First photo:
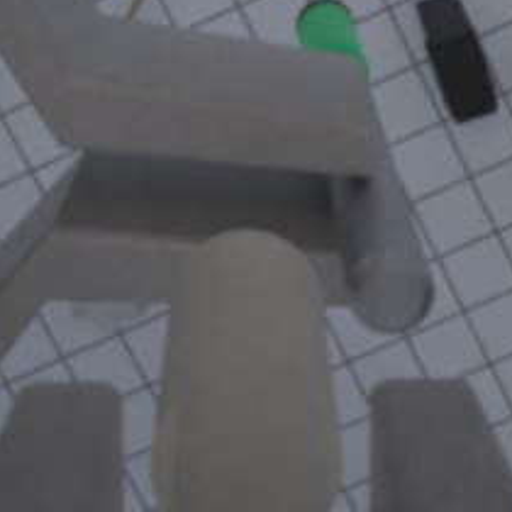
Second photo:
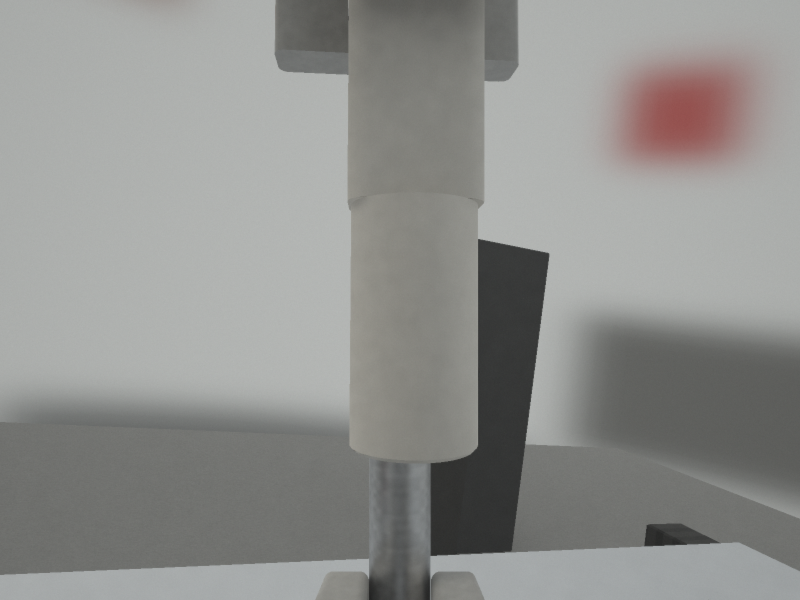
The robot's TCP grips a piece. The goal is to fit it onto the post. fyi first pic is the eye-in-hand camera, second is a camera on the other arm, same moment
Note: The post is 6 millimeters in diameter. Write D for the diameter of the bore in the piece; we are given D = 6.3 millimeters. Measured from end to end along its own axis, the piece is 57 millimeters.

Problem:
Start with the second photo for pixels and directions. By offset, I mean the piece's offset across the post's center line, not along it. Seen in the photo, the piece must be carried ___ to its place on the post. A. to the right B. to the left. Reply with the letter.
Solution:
B
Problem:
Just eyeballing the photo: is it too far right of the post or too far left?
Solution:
It's too far right.
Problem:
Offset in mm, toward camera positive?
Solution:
9.8 mm
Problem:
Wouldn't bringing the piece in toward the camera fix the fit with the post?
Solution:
No
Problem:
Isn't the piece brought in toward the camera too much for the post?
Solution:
Yes
